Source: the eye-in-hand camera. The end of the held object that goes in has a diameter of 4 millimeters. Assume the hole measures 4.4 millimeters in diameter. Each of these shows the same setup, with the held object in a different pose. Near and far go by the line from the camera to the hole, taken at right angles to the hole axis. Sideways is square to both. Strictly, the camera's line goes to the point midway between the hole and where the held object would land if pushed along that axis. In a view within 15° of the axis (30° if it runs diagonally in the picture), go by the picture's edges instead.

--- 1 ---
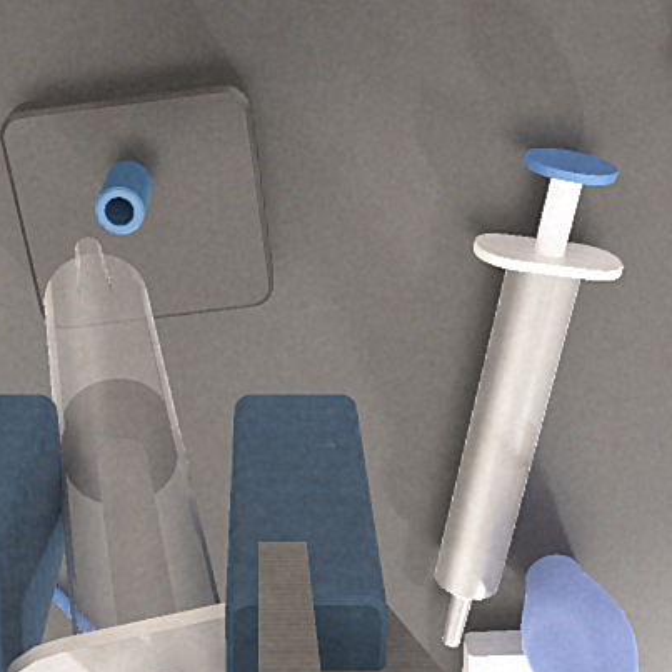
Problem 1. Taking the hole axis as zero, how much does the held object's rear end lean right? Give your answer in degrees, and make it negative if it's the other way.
12
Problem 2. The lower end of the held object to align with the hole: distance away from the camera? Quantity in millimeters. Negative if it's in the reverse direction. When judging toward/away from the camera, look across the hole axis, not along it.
2.1
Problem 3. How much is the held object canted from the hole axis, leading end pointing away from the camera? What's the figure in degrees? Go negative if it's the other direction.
-1
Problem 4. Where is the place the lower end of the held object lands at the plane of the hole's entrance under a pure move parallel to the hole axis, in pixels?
(109, 192)

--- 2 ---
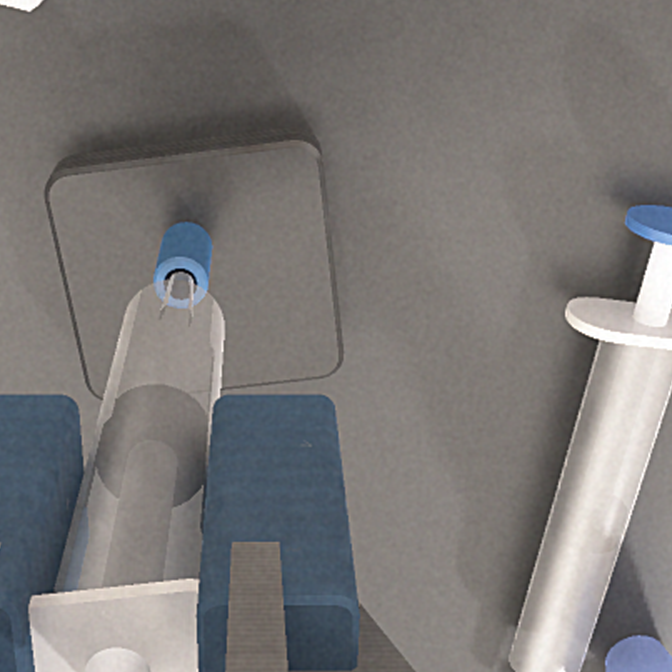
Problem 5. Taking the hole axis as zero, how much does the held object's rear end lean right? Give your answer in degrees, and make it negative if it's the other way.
0
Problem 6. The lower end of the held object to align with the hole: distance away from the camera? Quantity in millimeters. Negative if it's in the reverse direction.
0.2
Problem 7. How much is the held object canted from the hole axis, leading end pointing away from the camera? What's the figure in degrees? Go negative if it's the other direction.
1
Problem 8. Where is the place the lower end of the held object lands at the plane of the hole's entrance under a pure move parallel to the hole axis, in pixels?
(181, 283)

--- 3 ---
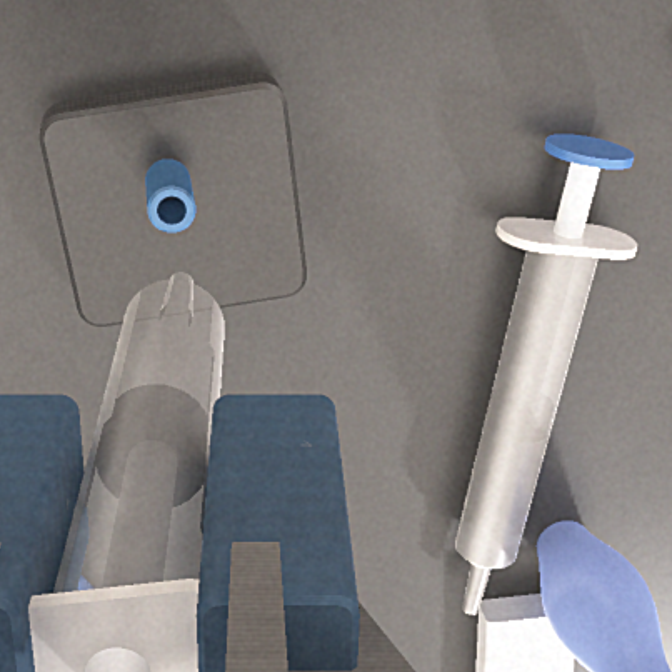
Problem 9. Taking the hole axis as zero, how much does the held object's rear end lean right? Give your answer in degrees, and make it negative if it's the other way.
-6
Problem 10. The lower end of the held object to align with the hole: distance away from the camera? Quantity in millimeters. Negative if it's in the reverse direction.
-1.0
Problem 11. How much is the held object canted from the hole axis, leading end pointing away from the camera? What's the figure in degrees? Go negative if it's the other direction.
2
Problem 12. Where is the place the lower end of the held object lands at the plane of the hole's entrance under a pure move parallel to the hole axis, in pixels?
(172, 217)

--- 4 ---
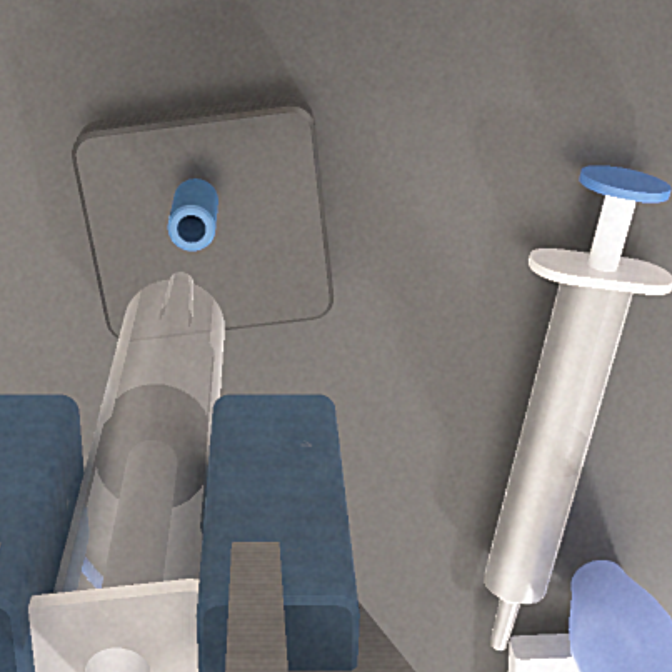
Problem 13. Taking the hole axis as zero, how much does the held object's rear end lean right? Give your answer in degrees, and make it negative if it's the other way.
0
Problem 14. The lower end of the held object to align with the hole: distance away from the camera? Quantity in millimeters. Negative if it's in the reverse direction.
1.7
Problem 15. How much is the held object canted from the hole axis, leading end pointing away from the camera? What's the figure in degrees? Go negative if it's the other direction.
0
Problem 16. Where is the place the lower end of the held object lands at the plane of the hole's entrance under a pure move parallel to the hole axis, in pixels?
(191, 218)

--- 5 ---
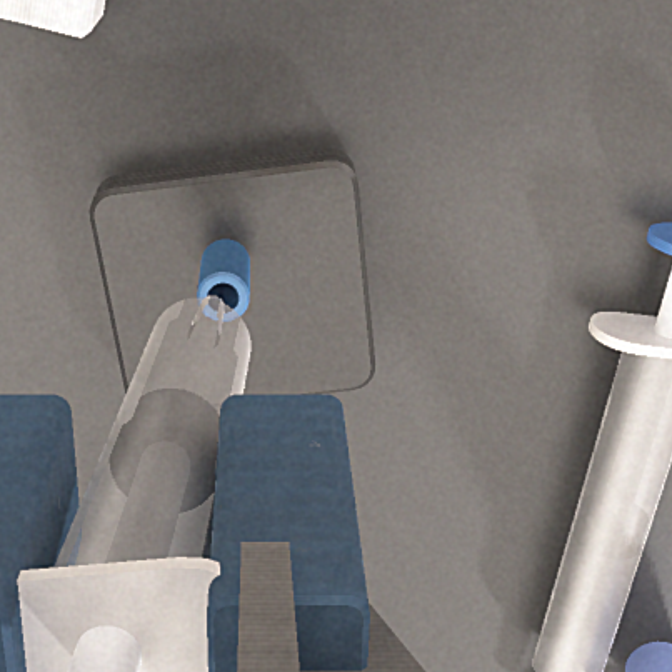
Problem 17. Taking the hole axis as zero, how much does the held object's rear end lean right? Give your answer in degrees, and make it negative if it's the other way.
-4
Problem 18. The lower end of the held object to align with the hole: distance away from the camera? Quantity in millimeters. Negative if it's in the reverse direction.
0.8
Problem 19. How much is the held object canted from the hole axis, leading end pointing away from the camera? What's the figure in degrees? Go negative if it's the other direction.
3
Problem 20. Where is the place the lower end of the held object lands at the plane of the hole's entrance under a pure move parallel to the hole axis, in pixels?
(213, 291)
